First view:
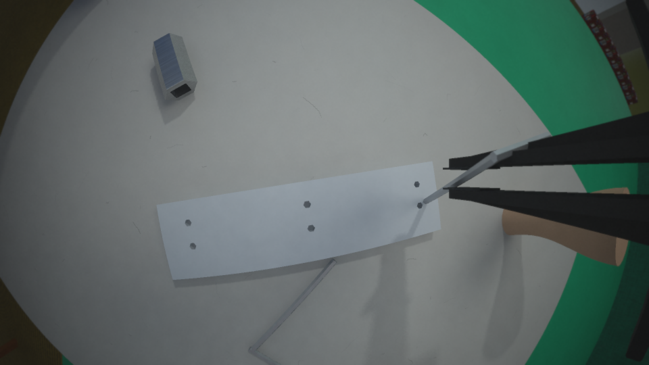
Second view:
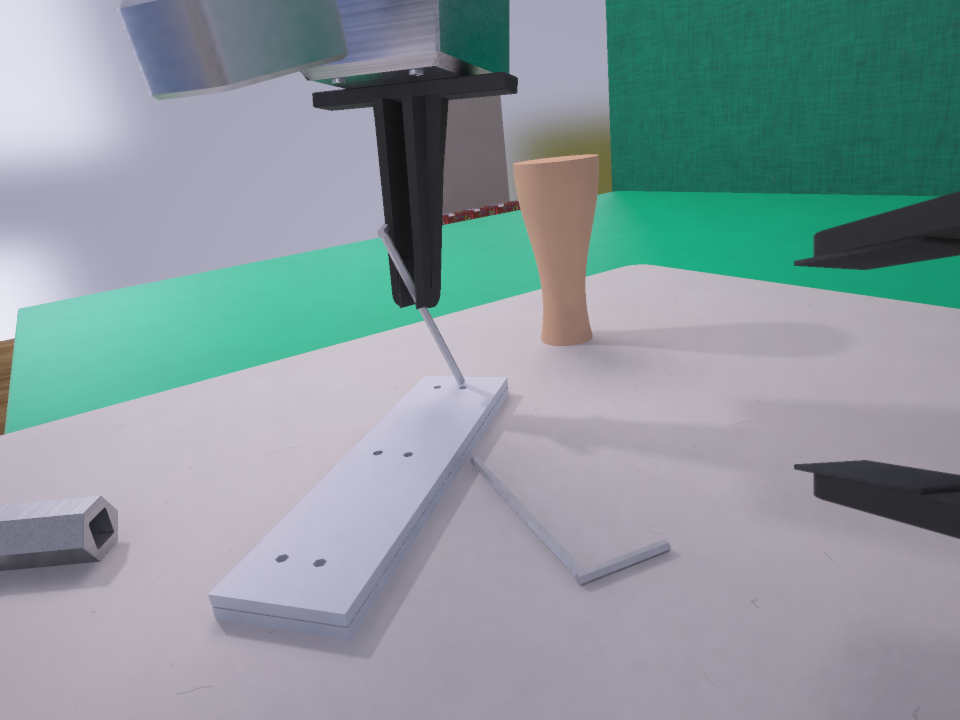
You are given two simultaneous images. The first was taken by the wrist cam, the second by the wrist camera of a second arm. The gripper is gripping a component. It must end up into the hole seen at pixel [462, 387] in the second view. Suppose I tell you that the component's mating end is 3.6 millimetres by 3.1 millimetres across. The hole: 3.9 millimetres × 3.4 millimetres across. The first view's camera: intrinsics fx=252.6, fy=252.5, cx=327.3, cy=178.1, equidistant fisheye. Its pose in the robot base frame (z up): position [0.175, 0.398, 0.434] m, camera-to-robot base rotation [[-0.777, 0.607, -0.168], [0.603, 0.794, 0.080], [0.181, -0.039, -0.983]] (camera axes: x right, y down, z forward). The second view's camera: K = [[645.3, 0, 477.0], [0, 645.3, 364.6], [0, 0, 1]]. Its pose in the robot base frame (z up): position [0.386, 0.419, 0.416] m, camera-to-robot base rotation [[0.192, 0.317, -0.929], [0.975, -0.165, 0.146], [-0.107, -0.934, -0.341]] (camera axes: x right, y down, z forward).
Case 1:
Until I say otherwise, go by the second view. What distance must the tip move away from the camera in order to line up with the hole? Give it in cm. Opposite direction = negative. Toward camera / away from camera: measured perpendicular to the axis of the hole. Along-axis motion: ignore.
-0.43
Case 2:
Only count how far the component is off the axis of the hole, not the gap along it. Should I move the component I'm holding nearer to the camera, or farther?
I should move it nearer.
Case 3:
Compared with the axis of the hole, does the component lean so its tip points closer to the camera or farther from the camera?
farther
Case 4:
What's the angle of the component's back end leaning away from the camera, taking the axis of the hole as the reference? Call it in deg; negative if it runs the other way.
-6
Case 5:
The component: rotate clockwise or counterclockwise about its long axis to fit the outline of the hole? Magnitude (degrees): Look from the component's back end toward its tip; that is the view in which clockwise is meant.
Unclear from this view: probably between 23° clockwise and 18° counterclockwise. I'd look again from closer, or from another side.
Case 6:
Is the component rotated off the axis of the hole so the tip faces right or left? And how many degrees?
right, 18°
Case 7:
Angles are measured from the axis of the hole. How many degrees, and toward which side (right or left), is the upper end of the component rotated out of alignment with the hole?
18° to the left
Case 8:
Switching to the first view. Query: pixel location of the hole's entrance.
(419, 205)
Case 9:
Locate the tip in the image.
(425, 201)
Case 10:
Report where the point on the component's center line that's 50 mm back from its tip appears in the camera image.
(462, 178)
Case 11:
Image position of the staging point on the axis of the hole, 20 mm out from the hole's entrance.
(440, 207)
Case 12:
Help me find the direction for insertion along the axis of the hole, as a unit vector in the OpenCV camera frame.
[-0.18, 0.04, 0.98]
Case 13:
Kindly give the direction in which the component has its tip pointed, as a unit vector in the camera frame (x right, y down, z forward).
[0.07, 0.26, 0.96]
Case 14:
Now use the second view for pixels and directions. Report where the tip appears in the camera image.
(461, 382)
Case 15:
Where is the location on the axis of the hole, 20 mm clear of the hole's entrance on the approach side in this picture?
(457, 345)
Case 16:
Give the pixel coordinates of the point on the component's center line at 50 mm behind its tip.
(411, 287)
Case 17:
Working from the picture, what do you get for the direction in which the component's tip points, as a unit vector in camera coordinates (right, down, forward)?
[0.41, 0.81, 0.43]
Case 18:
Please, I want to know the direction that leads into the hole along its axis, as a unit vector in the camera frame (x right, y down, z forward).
[0.11, 0.93, 0.34]
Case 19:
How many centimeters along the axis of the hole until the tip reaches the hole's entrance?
0.07 cm
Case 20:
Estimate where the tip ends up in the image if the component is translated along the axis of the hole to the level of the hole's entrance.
(462, 384)
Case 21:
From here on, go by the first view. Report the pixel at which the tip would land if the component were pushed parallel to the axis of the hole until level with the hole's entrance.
(425, 201)
